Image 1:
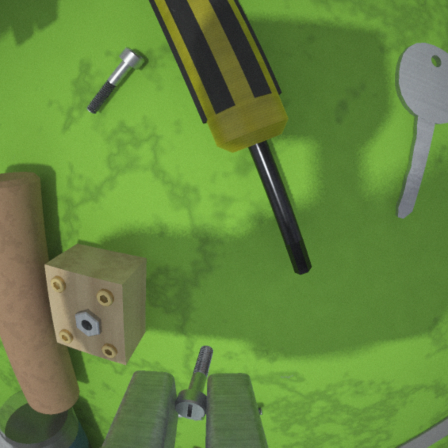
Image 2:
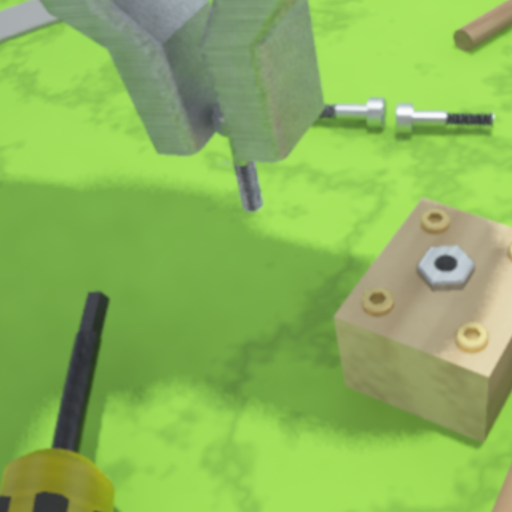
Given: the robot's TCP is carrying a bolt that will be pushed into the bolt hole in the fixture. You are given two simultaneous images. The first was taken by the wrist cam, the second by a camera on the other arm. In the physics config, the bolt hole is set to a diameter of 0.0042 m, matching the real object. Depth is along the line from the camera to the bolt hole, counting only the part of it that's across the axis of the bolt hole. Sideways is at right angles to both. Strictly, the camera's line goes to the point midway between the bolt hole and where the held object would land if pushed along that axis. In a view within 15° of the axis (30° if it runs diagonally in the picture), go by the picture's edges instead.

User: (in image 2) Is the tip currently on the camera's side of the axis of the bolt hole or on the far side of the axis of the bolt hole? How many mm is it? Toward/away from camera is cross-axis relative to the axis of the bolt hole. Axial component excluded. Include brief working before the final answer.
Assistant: Image 2: tip at [253, 205], bolt hole at [446, 263]
Image 1: tip at [206, 350], bolt hole at [86, 325]
Let g be the gap along the axis, d the offset away from image 2's camera, and s the offset to the right in image 2
s ≈ -33.2 mm
In image 2 it looks 11.3 mm out along the axis: 0.68 g + 0.72 d + 0.12 s = 11.3
In image 1 it looks 30.4 mm across the axis (right is positive): 0.95 d - 0.32 s = 30.4
Solving: g = 0.4 mm, d = 20.8 mm
Final answer: 20.8 mm to the far side
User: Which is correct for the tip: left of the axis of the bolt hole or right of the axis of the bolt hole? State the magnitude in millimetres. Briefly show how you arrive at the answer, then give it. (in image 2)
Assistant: Tip at [253, 205], bolt hole at [446, 263]
Gap along the axis ≈ 0.2 mm
Pushed straight in, it lands at [253, 205]
Its miss has a component of 185.2 px left
Scale that way ≈ 5.58 px/mm
Offset = 185.2 / 5.58 = 33.2 mm
Final answer: 33.2 mm left
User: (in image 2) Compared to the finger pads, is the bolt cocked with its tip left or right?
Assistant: Left
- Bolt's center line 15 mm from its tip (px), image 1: [196, 386]
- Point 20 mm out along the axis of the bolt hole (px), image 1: [53, 363]
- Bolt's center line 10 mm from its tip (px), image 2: [244, 164]
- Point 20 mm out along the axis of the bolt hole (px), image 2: [446, 176]
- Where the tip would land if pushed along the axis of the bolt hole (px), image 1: [206, 349]
